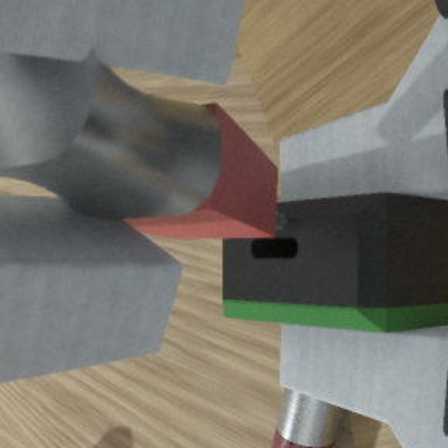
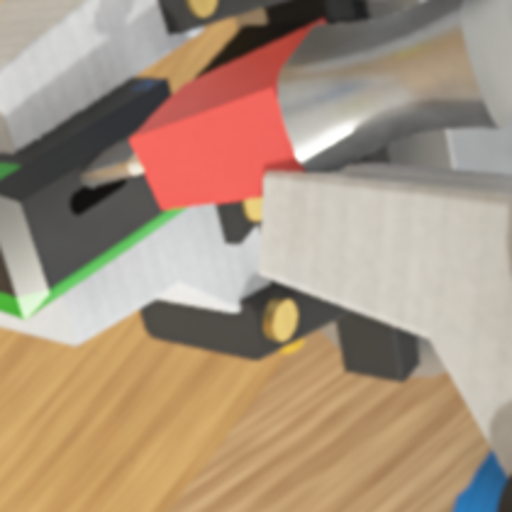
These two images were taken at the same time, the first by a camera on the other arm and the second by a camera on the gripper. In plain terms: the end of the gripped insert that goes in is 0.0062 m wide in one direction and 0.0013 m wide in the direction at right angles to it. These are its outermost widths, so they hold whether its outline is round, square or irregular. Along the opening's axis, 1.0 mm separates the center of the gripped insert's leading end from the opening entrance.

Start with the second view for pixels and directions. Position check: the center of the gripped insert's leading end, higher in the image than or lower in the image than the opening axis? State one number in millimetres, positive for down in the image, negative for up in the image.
-1.9
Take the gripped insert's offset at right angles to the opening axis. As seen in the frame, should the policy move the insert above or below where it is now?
Below
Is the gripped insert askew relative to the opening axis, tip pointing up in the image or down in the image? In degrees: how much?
down, 19°
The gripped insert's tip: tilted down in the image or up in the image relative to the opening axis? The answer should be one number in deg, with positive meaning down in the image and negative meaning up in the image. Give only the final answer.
19
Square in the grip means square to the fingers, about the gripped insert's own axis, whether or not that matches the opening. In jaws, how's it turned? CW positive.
-24°
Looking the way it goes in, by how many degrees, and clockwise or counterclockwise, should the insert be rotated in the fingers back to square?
It should be rotated 24° clockwise back to square.
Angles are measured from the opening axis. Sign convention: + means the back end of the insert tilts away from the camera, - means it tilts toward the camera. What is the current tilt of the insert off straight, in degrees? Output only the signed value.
+11
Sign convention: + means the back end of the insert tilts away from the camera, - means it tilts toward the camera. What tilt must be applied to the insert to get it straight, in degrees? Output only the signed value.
-11
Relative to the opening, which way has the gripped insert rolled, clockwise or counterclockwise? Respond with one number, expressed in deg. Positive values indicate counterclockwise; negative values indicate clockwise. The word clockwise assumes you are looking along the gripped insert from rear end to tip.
2
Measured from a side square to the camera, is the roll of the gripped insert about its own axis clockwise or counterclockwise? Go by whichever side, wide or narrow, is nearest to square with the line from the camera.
counterclockwise
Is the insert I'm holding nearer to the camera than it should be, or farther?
It's nearer than it should be.
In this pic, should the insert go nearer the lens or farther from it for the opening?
Farther
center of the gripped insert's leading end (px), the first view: [263, 224]
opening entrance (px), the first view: [273, 248]
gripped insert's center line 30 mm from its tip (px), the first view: [69, 131]
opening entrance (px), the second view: [98, 189]
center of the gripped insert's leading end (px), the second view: [95, 167]
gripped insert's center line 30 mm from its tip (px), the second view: [416, 68]
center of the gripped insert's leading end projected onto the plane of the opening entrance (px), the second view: [88, 166]
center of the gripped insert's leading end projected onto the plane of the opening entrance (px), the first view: [270, 224]
